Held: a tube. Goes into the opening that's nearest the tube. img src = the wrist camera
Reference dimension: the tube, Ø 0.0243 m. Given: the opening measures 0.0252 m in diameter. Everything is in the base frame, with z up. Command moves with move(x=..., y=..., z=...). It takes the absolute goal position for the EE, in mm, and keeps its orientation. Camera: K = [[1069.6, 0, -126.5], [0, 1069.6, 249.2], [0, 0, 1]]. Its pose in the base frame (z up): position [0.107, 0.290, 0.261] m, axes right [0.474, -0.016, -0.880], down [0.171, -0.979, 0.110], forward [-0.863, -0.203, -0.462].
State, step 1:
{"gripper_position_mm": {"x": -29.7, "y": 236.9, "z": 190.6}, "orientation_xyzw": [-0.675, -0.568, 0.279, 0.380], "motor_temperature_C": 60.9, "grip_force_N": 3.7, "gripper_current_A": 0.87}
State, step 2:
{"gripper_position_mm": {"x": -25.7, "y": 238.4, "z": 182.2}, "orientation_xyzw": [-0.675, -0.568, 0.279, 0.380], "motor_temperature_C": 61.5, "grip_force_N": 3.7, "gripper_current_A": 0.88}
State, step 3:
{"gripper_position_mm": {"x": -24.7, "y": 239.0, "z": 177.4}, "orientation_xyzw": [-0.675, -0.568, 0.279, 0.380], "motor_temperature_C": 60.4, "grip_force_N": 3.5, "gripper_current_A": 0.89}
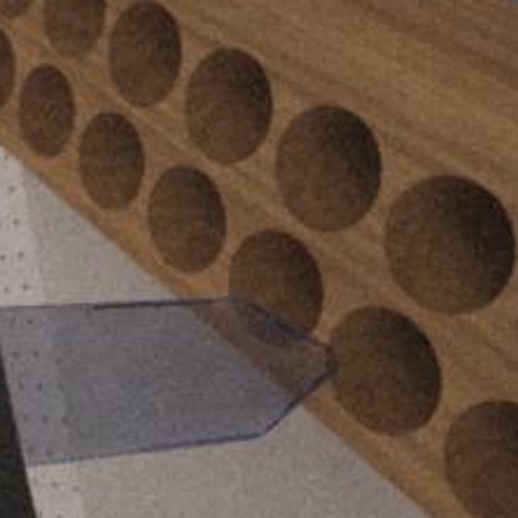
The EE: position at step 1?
{"x": -29.7, "y": 236.9, "z": 190.6}

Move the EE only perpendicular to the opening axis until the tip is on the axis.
move(x=-27.3, y=233.2, z=177.4)

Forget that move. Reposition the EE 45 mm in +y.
move(x=-24.7, y=284.0, z=177.4)

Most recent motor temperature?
60.4 C
